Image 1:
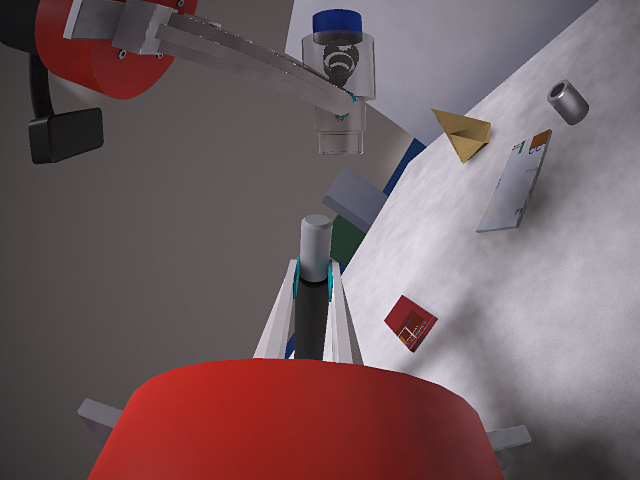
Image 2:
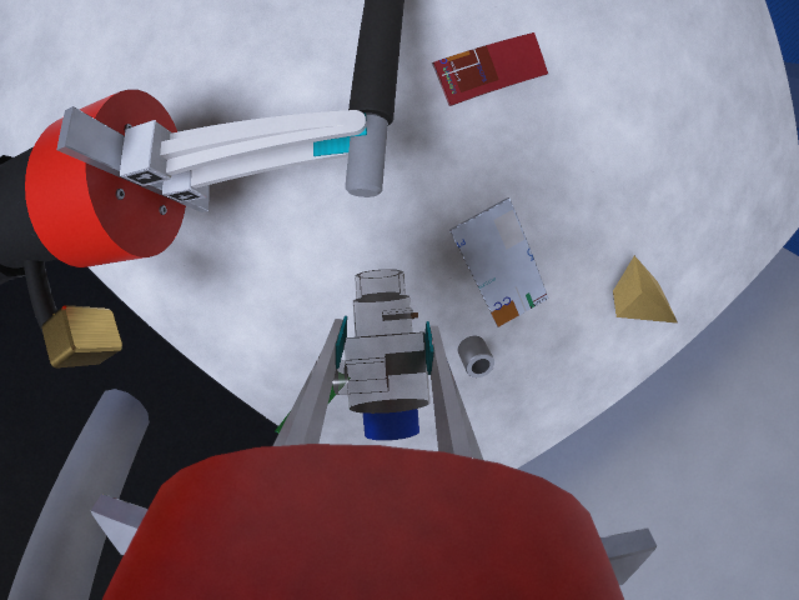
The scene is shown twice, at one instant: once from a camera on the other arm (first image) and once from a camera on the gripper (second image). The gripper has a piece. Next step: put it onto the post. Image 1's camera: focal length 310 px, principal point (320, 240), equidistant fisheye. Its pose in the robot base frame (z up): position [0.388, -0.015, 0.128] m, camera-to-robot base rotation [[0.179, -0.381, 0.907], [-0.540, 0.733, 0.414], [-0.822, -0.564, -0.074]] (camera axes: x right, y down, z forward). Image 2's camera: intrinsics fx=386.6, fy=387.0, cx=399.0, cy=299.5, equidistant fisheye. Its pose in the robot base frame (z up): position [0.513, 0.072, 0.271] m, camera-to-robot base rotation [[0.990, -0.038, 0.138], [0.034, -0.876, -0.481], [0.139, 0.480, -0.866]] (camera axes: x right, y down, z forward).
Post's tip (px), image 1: (317, 219)
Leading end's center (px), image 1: (341, 152)
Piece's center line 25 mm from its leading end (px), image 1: (339, 97)
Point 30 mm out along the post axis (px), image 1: (321, 156)
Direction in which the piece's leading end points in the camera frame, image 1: [0.03, 0.93, 0.36]
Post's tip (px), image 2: (363, 193)
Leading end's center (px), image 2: (379, 274)
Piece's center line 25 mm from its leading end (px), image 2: (384, 337)
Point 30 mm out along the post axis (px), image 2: (356, 270)
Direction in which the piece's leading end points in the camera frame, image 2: [-0.08, -0.99, 0.11]
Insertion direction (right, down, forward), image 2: [0.07, -1.00, 0.01]
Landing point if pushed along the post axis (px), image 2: (384, 200)
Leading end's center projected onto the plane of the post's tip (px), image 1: (335, 213)

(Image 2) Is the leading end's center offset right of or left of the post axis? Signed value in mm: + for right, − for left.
8.7

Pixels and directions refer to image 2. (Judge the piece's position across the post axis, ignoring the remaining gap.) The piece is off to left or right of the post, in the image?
Right

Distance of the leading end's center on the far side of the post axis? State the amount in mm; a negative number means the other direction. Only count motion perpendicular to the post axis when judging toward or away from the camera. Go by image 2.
7.8

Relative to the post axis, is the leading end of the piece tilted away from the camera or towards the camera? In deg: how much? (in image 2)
6.5° away

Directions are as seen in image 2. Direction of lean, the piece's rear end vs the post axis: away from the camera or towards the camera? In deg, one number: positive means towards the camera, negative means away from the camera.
6.5

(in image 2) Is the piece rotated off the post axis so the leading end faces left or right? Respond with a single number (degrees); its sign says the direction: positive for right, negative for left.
-8.0

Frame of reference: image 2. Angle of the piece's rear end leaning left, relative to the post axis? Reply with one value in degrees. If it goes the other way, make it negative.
-8.0

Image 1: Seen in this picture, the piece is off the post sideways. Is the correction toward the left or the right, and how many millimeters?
Toward the left, 8.5 mm

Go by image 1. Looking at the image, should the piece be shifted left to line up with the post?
Yes

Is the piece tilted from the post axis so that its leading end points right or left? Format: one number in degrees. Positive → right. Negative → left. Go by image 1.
5.8

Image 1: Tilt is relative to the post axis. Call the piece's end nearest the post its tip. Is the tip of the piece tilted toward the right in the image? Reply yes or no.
yes
